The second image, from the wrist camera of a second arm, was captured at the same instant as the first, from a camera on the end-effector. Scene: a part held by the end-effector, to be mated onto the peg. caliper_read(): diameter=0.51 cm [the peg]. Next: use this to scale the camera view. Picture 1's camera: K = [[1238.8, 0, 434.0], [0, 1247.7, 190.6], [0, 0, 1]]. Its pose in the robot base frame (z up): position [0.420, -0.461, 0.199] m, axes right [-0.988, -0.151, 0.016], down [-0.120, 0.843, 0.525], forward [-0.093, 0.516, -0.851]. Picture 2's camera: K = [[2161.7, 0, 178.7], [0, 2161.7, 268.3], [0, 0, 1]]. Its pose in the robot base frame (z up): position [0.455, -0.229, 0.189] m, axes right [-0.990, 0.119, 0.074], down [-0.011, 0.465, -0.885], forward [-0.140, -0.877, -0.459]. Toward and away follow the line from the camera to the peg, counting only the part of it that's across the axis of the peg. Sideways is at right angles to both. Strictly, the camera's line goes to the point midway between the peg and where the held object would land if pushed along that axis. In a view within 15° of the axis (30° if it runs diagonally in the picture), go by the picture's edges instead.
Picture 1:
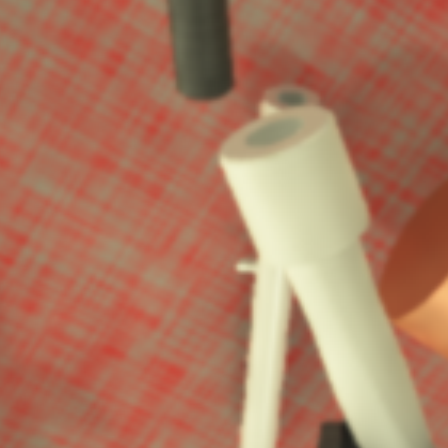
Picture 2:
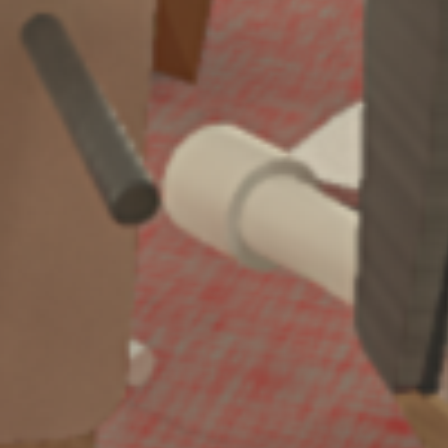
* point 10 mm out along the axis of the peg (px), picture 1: [215, 188]
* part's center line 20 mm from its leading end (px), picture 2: [338, 249]
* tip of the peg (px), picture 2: [135, 205]
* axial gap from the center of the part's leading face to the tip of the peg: 2.2 mm

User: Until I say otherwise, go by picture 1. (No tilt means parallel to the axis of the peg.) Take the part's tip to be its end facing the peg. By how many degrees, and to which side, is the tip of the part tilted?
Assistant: 16° to the left

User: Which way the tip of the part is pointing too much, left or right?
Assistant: It points too much to the left.

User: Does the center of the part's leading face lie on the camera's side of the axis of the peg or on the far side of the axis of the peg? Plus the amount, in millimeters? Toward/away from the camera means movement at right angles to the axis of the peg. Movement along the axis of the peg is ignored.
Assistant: camera's side, 4.4 mm

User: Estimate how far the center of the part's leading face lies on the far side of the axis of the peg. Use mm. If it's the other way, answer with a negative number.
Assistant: -4.4
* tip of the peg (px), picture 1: [206, 90]
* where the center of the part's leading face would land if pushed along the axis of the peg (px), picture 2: [202, 168]

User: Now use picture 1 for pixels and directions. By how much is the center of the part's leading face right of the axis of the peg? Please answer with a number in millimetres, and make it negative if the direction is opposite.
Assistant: 5.6

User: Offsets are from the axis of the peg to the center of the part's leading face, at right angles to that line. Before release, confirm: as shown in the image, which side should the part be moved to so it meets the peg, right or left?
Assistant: Left
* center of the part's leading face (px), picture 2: [209, 178]

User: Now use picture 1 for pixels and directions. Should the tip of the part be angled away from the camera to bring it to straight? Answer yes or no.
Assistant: no

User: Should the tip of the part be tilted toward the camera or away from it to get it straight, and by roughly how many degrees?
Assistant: Toward the camera, 9°
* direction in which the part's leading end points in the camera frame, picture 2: [-0.54, -0.33, 0.77]
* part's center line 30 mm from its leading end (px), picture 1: [381, 406]
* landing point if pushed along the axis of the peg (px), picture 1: [273, 109]
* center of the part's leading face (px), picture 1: [274, 132]
